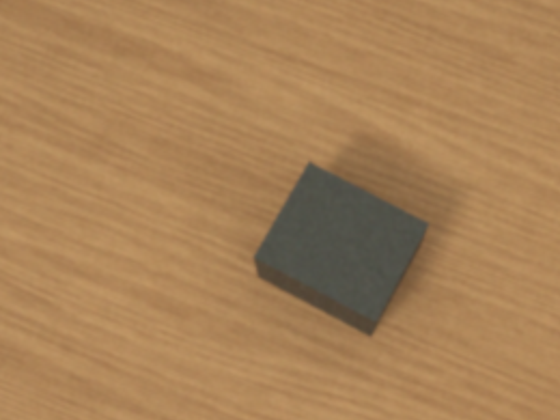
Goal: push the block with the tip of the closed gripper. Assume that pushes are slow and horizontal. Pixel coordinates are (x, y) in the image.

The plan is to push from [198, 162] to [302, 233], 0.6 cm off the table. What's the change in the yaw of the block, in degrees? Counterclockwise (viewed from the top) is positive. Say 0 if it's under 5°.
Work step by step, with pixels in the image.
In the image, it goes mostly right.
The center of mass is at [340, 251]. Projected to the push's height, it's at [340, 258].
The push's line passes through the center of mass.
Pushing right, through the center of mass, slides it with almost no turn.
Answer: 0
